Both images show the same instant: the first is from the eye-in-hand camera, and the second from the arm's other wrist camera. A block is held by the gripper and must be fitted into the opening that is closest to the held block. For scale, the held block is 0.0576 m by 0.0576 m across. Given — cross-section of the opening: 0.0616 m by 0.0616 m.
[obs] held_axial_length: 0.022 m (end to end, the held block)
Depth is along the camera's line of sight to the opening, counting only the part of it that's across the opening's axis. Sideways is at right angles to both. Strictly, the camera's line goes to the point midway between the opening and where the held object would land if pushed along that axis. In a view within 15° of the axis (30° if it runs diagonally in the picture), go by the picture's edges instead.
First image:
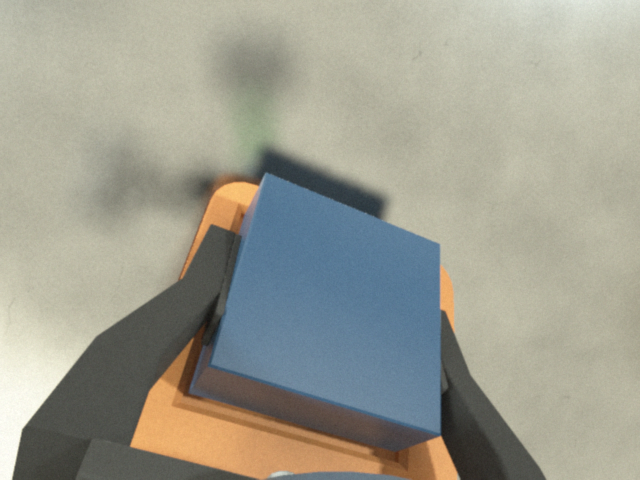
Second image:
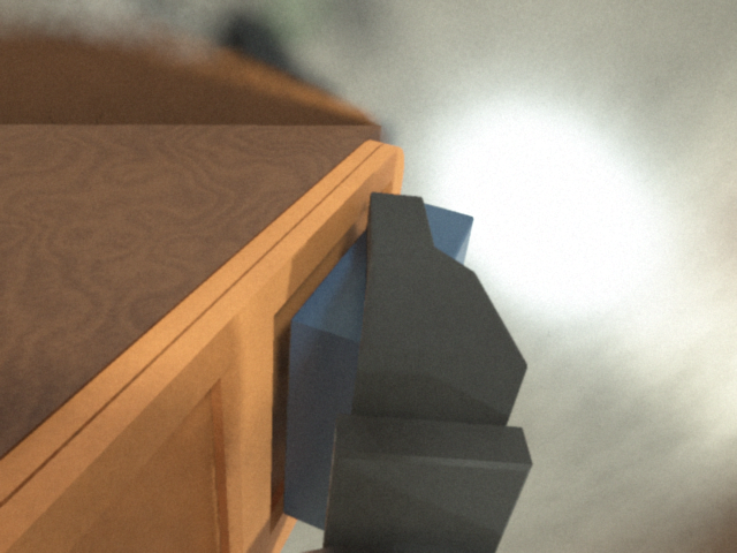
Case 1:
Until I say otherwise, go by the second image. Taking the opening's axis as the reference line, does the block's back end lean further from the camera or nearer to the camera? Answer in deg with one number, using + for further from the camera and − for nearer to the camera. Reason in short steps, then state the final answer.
If it were straight, the block would be seen about 76° from end-on
It's seen about 76° from end-on
Its back end leans 76 - 76 = 0°
=> 0
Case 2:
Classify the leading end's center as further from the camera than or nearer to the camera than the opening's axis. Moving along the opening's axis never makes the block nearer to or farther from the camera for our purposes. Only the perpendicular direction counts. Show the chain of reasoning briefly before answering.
The second image: leading end at (339, 345), opening at (335, 346)
The first image: leading end at (314, 324), opening at (316, 326)
Let g be the gap along the axis, d the offset away from the second image's camera, and s the offset downward in the second image
s ≈ -0.5 mm
In the second image it looks 1.0 mm out along the axis: 0.97 g + 0.25 d = 1.0
In the first image it looks -0.2 mm out along the axis: 0.54 g + 0.83 d - 0.15 s = -0.2
Solving: g = 1.3 mm, d = -1.2 mm
=> nearer
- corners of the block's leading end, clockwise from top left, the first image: (244, 214), (404, 275), (394, 452), (187, 393)
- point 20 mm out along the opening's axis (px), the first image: (346, 297)
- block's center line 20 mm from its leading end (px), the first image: (343, 295)
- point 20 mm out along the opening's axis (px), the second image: (412, 372)
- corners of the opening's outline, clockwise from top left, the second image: (390, 186), (365, 362), (273, 524), (279, 318)
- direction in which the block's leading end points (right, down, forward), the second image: [-0.93, -0.28, 0.23]
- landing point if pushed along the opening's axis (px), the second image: (335, 344)
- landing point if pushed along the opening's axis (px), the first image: (312, 326)
